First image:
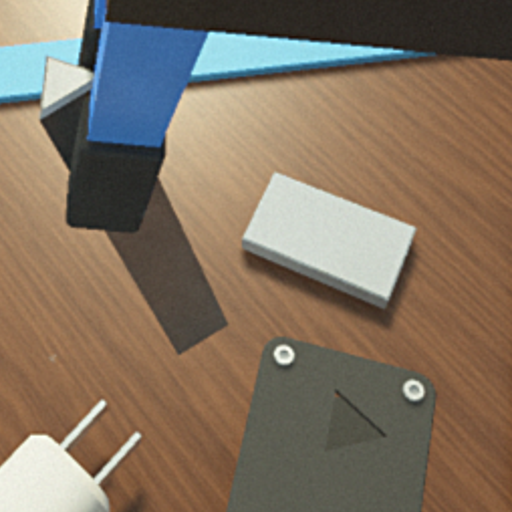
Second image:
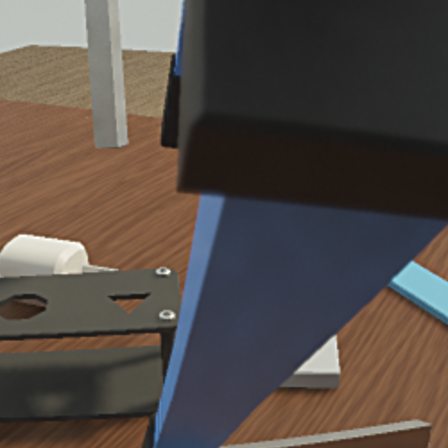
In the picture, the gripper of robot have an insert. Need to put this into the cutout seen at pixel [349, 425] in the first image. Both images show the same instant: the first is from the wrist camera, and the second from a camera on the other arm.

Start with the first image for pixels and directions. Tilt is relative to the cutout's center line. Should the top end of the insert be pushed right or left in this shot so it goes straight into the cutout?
Right.
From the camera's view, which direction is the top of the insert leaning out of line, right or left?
Left
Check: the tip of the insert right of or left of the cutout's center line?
left
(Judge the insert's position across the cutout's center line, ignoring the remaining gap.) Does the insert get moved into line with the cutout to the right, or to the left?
right
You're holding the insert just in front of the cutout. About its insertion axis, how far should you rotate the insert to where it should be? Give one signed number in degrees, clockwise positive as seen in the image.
+15°
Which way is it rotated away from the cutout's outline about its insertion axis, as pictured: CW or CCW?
CCW
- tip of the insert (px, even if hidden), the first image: [196, 328]
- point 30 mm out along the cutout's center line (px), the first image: [366, 385]
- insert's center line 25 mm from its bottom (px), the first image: [168, 276]
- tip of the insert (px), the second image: [113, 148]
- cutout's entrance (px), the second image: [129, 300]
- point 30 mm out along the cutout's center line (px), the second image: [123, 221]
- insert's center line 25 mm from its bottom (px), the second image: [109, 80]
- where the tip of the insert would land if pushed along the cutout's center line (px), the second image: [122, 254]
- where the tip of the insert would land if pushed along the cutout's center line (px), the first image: [195, 392]
